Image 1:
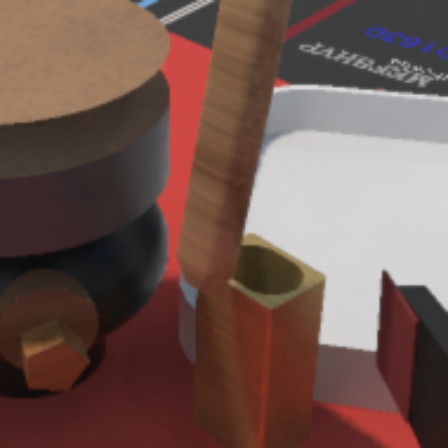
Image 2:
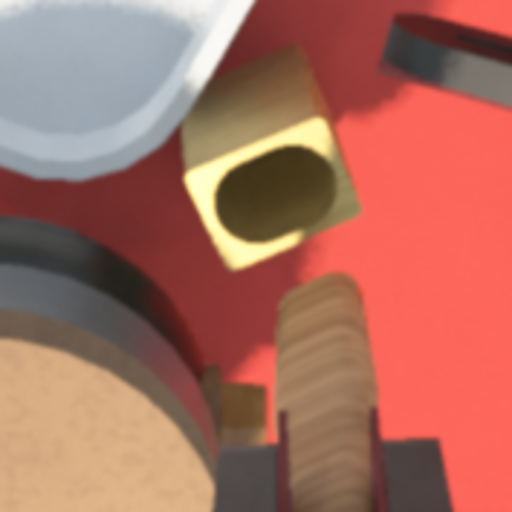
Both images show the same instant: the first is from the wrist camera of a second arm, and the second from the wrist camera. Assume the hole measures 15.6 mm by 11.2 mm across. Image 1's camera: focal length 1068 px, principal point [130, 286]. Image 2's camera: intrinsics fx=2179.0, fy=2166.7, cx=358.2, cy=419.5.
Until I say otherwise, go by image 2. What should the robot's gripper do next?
Tilt the held part's back end 11 degrees farther from the camera, pivoting on its leading end. Roll it 3 degrees clockwise, as seen from its back end. Shift the held part 2.5 mm left and 13.3 mm closer to the camera. Then slide it straight in.
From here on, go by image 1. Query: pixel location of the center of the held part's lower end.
[201, 284]
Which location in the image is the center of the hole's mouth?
[260, 269]
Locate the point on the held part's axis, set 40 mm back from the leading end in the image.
[247, 42]
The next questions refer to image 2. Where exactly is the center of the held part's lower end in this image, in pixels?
[319, 298]
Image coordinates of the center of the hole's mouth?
[274, 194]
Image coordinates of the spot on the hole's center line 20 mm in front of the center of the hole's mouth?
[286, 247]
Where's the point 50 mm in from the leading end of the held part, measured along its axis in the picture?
[324, 384]
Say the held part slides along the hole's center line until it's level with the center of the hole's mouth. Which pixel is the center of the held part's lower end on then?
[317, 289]
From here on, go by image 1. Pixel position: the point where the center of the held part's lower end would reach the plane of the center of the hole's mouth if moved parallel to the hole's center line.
[201, 300]
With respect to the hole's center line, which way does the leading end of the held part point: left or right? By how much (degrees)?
left, 8 degrees
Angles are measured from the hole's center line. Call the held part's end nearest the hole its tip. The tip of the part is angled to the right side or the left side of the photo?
It is angled to the left side.
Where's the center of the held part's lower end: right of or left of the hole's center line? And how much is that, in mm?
left, 9.6 mm
